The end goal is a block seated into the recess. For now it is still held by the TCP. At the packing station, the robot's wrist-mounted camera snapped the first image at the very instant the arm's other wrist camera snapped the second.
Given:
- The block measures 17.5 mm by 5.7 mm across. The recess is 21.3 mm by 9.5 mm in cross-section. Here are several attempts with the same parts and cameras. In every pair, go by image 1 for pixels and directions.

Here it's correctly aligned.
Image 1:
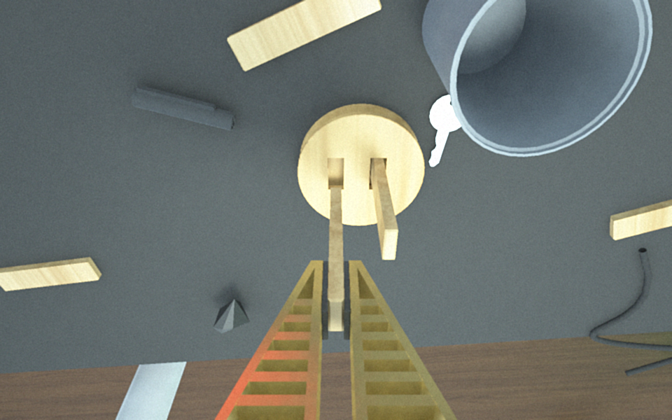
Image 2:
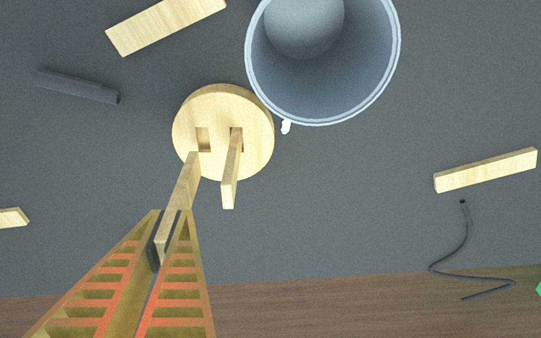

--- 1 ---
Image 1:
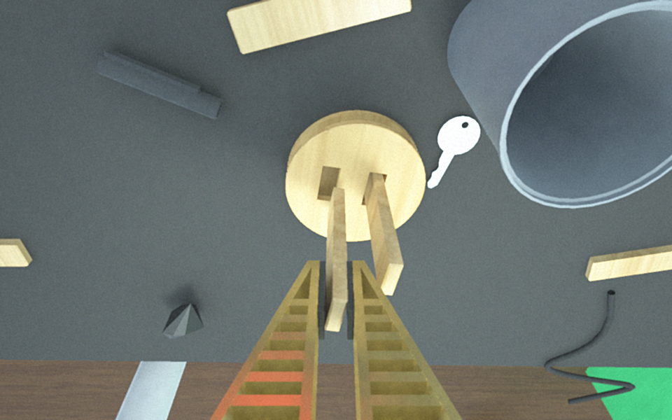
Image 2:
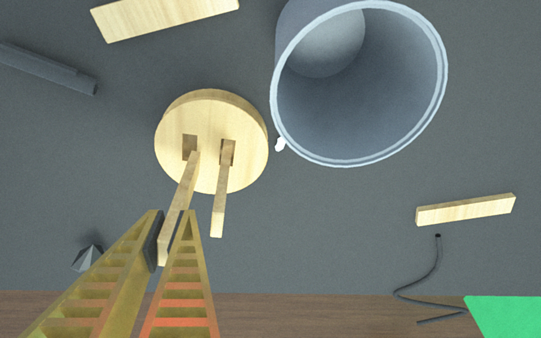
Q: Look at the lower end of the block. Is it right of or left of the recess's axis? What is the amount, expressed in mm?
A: Right, 3 mm

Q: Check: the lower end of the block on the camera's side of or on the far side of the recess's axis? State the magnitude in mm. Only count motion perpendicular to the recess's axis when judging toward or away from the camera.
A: Far side, 7 mm

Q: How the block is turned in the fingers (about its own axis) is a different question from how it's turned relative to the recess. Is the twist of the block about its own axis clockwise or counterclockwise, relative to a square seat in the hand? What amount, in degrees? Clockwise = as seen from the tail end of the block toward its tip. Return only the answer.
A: Clockwise, 11.1 degrees

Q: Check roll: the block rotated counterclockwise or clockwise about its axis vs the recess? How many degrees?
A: Clockwise, 1.3 degrees

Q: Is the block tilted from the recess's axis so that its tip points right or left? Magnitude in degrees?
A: Right, 1.6 degrees

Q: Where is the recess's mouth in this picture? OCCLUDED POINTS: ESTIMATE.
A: (328,184)

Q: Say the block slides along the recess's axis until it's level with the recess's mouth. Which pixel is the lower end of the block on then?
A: (335,195)

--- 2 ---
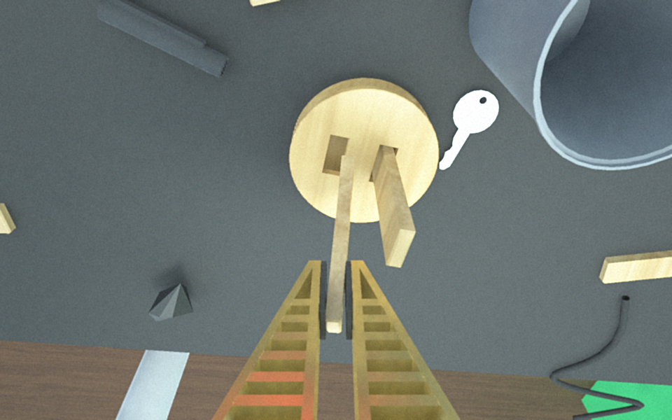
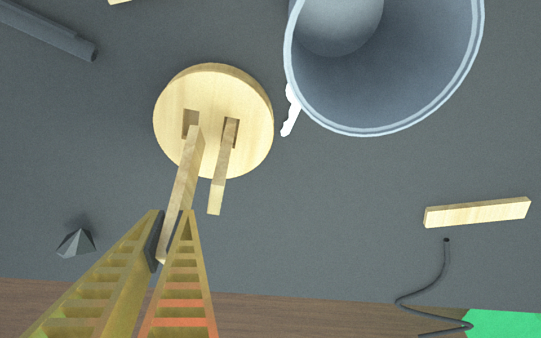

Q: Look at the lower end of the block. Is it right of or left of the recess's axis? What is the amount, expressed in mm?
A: Right, 6 mm

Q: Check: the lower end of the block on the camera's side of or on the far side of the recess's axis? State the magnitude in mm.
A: Far side, 2 mm

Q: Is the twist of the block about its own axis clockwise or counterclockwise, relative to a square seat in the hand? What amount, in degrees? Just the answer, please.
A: Counterclockwise, 1.1 degrees

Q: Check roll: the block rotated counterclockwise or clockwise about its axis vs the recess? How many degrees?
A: Counterclockwise, 12.3 degrees

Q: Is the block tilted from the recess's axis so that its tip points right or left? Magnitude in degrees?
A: Right, 5.9 degrees

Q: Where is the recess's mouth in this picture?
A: (335,156)

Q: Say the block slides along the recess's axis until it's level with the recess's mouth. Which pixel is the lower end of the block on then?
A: (347,159)

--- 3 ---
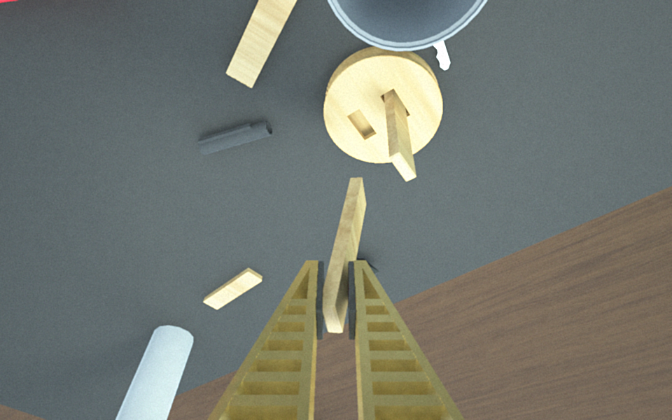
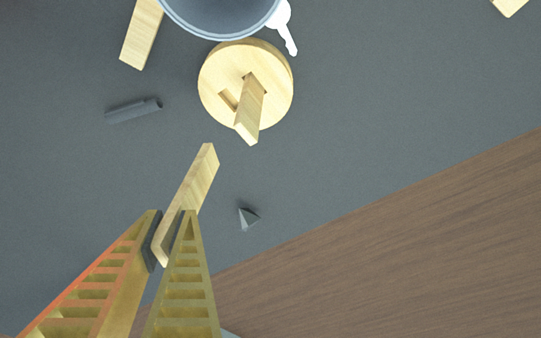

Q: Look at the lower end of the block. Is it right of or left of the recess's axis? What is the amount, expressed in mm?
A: Left, 1 mm

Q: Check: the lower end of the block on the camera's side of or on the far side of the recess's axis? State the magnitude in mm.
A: Camera's side, 2 mm

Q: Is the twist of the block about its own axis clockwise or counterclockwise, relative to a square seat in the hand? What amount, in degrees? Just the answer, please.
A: Counterclockwise, 9.7 degrees

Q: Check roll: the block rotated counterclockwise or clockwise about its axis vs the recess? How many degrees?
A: Clockwise, 25.3 degrees

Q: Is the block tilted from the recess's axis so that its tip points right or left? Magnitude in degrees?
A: Right, 7.1 degrees

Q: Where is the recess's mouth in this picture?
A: (362,125)

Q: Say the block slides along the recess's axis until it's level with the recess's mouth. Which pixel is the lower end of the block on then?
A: (360,122)

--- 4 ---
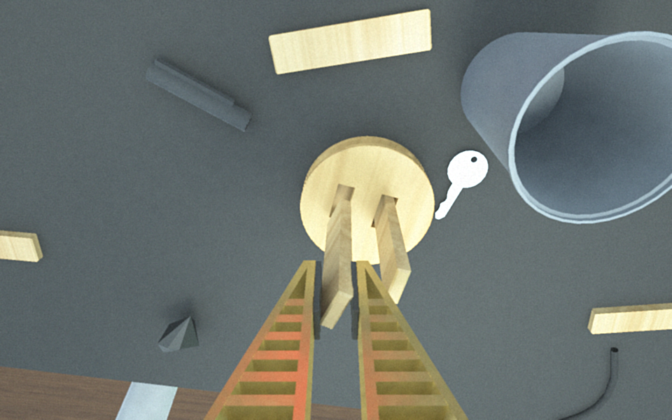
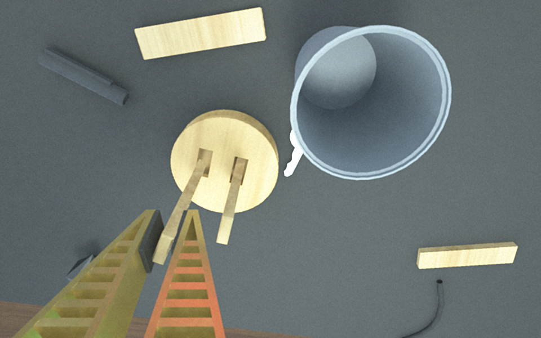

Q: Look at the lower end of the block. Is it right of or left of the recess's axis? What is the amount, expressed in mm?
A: Left, 1 mm

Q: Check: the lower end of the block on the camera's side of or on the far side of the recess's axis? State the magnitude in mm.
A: Far side, 2 mm

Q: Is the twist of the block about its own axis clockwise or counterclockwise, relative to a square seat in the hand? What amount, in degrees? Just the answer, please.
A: Clockwise, 25.4 degrees

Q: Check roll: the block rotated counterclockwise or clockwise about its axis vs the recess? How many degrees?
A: Clockwise, 11.2 degrees

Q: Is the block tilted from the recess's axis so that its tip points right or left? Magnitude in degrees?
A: 0.0 degrees

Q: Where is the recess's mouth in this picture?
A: (341,202)

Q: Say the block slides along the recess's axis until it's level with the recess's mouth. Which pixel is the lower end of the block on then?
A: (339,205)

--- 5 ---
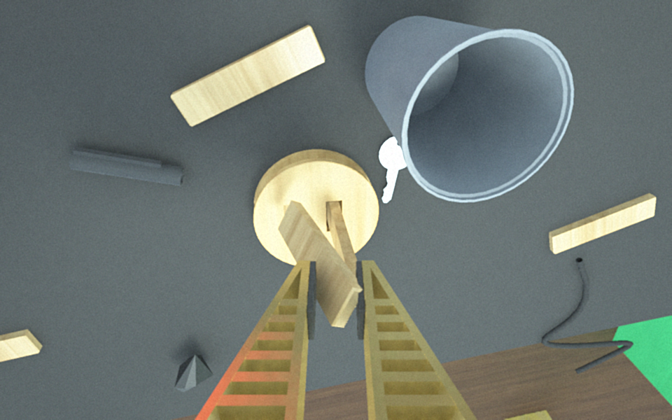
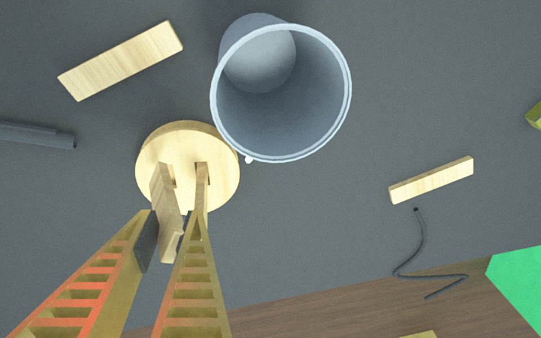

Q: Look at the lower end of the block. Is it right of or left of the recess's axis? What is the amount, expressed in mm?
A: Left, 2 mm

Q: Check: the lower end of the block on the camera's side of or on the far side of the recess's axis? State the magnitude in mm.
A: Camera's side, 15 mm

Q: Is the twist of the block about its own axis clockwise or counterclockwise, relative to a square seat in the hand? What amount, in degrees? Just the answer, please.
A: Clockwise, 28.3 degrees

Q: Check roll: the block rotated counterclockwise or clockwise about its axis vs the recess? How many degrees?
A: Clockwise, 29.6 degrees

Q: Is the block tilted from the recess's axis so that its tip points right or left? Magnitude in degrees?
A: Left, 13.8 degrees

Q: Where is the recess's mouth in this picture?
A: (292,220)

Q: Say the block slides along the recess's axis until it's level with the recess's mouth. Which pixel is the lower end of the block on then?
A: (286,197)
